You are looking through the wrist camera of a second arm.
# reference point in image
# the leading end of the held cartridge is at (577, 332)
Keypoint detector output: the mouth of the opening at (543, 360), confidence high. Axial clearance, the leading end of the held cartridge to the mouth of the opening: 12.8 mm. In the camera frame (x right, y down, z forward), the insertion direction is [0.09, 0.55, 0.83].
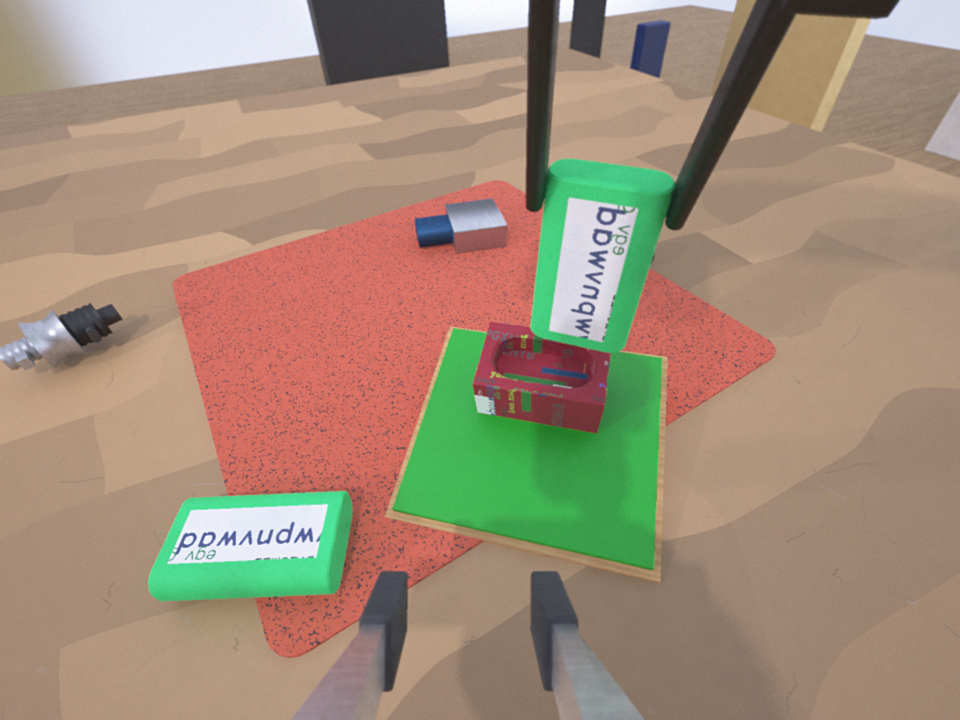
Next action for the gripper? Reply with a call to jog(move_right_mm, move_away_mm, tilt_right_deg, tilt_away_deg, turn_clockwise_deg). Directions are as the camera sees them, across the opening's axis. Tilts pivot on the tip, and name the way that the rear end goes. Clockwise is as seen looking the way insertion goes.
jog(-12.0, -5.4, -3, -12, -4)
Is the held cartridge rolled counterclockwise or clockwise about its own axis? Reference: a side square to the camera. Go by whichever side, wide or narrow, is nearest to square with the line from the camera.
Clockwise
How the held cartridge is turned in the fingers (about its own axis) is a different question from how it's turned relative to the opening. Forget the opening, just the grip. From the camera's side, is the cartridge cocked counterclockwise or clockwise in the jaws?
clockwise
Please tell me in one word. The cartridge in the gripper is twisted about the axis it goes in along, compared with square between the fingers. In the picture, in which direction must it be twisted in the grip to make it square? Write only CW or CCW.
CCW
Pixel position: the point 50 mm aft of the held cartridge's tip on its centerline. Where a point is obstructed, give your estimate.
(603, 207)
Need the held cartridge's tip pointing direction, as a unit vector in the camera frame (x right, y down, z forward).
[-0.01, 0.71, 0.70]
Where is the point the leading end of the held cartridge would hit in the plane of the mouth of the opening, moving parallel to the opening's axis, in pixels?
(574, 351)
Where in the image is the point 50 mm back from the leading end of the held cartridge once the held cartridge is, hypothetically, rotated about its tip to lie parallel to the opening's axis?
(592, 228)
